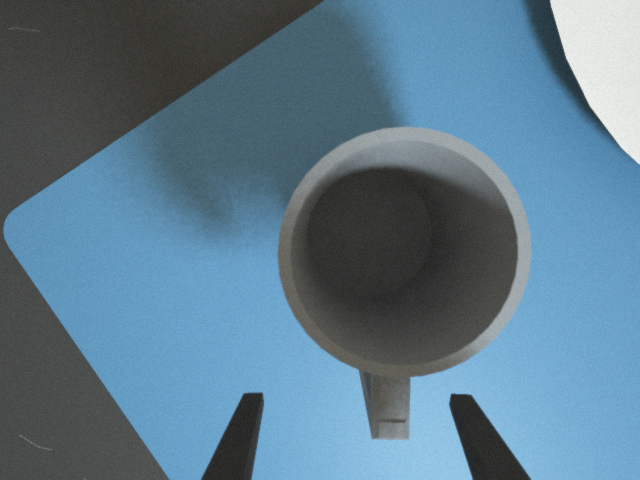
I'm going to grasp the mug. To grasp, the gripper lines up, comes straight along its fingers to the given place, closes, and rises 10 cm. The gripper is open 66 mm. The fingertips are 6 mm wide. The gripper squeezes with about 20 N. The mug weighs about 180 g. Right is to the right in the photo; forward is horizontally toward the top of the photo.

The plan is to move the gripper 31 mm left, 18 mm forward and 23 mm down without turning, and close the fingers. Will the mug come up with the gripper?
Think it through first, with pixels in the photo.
Open fingertips: (197, 327) and (356, 328)
Their height above the table: 37 mm
Way in: a finger hits the mug at (379, 412).
Answer: No.
